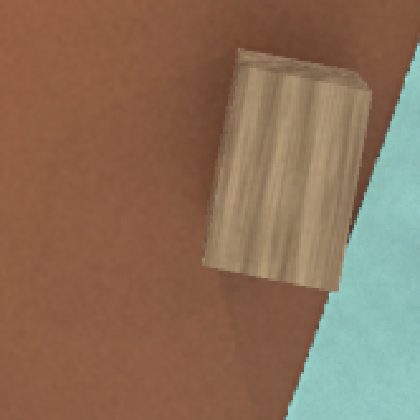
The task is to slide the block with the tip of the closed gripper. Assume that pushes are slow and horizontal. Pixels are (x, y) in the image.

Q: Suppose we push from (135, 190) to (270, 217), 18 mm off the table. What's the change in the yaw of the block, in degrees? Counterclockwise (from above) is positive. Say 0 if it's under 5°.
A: 37
